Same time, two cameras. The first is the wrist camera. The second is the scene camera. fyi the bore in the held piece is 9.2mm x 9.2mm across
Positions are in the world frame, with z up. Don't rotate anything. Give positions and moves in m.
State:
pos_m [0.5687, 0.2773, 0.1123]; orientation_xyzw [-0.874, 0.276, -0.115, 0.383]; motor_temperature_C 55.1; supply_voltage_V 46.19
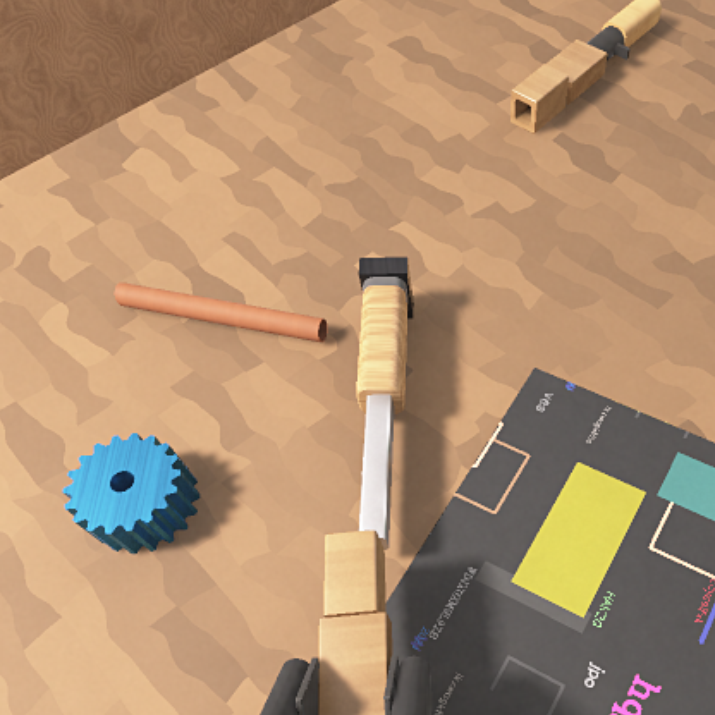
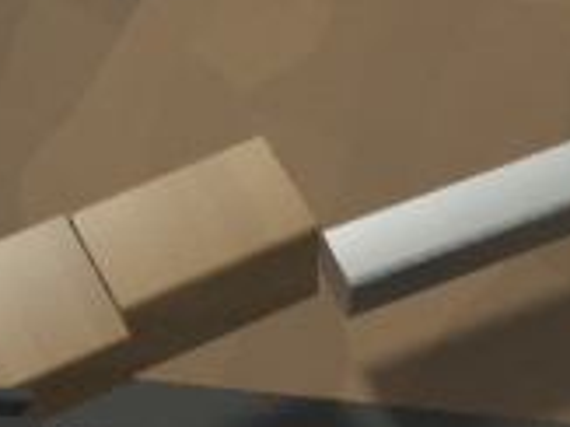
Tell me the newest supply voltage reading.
46.19 V
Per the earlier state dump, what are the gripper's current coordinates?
[0.5687, 0.2773, 0.1123]
